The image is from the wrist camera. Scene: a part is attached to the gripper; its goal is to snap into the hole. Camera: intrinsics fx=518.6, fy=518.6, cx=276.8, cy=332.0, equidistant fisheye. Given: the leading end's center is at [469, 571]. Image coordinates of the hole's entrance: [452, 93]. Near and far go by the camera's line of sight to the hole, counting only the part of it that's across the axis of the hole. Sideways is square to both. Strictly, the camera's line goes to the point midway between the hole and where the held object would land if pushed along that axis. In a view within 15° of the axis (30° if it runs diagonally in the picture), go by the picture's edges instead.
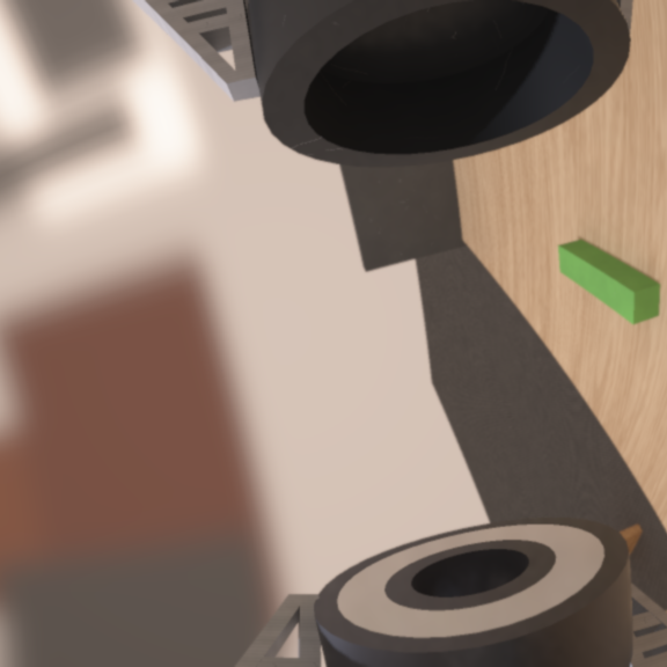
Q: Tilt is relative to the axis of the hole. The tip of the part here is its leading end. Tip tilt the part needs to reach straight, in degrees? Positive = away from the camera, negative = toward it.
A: -2°
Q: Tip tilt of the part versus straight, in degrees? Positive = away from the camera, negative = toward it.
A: +2°
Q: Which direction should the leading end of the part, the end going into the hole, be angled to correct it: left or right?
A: right
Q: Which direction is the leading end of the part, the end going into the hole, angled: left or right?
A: left
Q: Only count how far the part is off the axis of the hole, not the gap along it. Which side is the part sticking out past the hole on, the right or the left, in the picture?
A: left
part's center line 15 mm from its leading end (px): [481, 659]
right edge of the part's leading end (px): [623, 537]
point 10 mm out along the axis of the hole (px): [469, 152]
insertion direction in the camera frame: [-0.14, -0.99, 0.09]
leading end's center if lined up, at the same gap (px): [529, 558]
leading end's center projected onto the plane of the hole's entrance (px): [394, 99]
